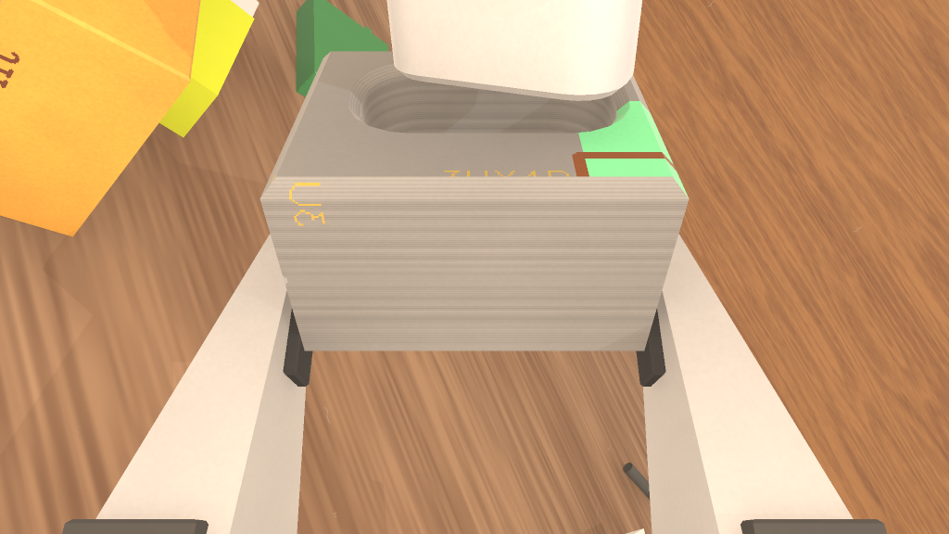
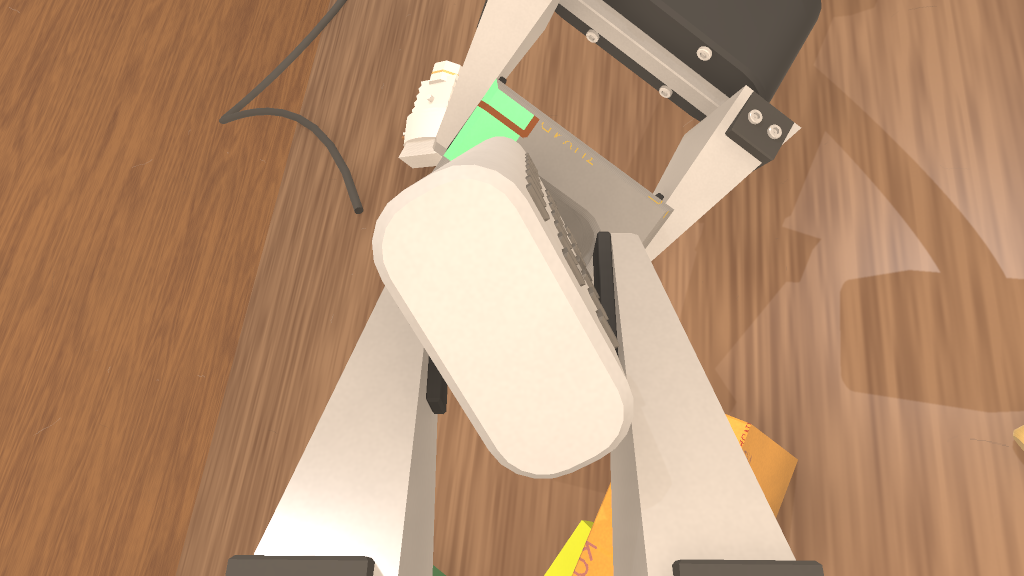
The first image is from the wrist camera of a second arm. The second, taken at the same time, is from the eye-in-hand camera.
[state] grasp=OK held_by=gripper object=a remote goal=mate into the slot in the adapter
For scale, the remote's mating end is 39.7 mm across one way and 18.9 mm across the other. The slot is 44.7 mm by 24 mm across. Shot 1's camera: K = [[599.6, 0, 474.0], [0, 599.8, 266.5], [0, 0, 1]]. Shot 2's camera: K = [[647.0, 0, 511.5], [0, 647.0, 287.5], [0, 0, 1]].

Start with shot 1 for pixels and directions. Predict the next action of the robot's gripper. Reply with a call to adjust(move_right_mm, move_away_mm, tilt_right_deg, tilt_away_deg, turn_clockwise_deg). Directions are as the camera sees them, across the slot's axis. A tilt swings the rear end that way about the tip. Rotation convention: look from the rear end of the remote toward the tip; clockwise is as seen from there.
adjust(-3.5, 2.6, 2, -6, -25)

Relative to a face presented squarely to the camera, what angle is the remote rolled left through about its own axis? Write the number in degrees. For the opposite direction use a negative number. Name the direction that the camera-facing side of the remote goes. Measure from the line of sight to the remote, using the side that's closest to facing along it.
23

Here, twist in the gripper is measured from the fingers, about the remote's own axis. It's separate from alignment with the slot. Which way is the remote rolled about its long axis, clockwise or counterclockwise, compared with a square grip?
counterclockwise
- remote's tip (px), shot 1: (509, 74)
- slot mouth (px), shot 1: (488, 93)
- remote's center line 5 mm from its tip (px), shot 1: (509, 43)
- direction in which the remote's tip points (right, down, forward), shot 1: [0.03, 0.81, 0.59]
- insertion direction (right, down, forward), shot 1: [0.00, 0.74, 0.67]
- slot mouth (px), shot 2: (520, 224)
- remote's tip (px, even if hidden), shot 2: (516, 209)
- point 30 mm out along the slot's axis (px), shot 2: (524, 231)
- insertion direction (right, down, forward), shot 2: [-0.02, -0.15, 0.99]
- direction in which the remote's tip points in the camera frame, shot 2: [0.02, -0.26, 0.97]
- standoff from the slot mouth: 4.7 mm
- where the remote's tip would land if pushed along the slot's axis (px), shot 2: (516, 208)
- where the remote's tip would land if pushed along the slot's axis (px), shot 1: (508, 100)

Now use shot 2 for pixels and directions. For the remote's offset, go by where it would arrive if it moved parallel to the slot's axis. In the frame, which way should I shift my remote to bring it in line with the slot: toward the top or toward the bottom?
bottom
